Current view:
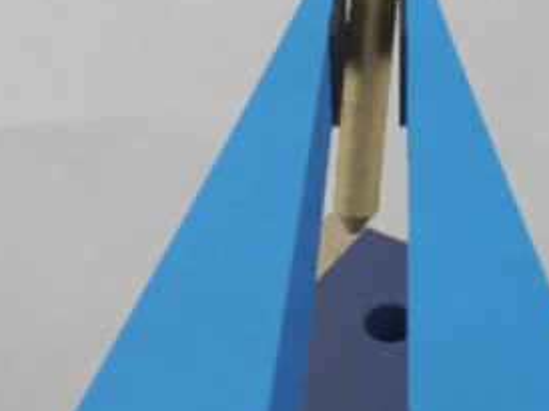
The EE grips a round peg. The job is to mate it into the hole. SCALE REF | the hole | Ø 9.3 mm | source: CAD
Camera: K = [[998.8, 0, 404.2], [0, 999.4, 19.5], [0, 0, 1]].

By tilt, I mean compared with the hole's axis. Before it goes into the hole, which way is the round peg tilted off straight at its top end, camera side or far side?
Far side
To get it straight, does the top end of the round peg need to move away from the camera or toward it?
Toward
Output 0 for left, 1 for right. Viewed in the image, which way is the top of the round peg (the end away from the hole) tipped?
1
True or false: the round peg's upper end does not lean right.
false
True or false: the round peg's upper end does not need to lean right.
true
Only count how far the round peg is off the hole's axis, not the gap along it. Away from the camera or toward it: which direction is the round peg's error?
Toward the camera.
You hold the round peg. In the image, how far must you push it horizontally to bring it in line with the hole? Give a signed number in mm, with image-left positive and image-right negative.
-6.4 mm
